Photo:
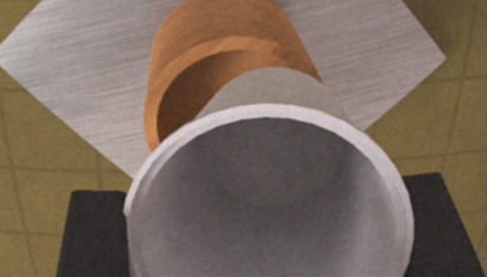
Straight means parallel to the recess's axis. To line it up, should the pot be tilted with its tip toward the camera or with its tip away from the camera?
Tilt it 18° with its tip toward the camera.

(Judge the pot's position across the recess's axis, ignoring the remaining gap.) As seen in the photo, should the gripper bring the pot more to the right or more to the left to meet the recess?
It should bring it more to the left.

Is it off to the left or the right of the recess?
right

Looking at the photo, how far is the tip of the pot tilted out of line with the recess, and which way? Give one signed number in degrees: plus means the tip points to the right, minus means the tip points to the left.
6°

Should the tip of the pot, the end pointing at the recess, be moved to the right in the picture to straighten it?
No
